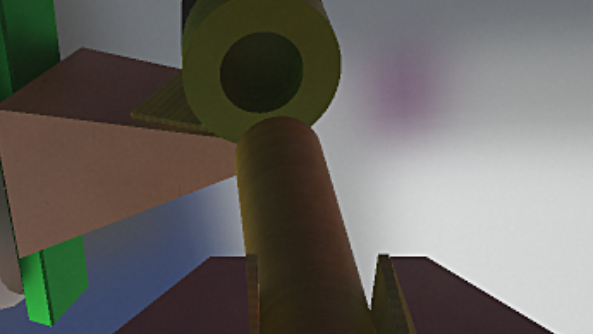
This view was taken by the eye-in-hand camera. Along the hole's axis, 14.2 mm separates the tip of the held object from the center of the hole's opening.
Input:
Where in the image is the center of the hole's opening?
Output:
[261, 73]

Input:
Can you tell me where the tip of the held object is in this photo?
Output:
[277, 152]

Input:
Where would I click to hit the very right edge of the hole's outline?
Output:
[303, 63]

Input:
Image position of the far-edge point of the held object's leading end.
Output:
[283, 181]

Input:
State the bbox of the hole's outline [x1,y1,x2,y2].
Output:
[220, 31, 303, 113]

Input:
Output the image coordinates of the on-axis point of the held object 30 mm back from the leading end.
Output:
[309, 312]

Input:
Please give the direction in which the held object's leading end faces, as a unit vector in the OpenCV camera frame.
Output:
[-0.01, -0.64, 0.77]

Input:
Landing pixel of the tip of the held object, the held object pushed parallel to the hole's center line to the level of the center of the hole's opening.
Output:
[266, 100]

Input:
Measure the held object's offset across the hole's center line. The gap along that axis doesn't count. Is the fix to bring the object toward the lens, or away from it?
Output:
Toward the lens, 3.7 mm.

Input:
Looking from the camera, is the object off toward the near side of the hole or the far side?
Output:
Far side
